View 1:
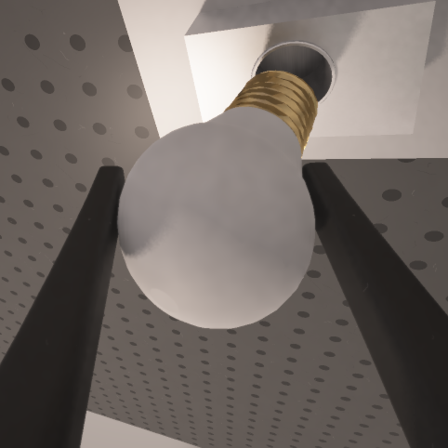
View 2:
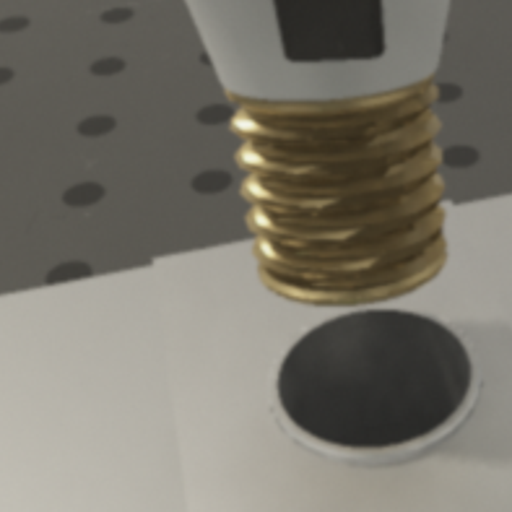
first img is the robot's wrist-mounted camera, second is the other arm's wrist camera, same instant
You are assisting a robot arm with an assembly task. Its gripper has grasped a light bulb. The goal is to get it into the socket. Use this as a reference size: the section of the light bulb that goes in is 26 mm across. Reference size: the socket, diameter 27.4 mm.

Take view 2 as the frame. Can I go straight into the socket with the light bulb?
Not yet. Swing the light bulb's rear end 16° toward the camera, pivoting on its leading end. Shift the light bulb 1.0 mm right and 4.8 mm toward the camera. Then push it straight in.
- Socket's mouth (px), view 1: (291, 80)
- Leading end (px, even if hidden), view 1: (278, 103)
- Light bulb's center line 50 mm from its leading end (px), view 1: (219, 205)
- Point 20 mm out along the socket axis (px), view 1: (294, 108)
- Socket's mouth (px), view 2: (374, 374)
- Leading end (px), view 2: (353, 267)
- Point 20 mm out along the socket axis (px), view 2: (360, 264)
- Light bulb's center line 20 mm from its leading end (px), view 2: (336, 119)
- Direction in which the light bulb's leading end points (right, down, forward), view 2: [0.05, 0.86, 0.50]
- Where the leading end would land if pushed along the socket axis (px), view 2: (364, 351)
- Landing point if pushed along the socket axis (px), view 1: (278, 82)
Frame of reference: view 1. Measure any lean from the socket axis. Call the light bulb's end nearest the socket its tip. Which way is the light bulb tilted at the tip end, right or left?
Right
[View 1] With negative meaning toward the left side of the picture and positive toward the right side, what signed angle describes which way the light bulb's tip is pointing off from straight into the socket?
+15°
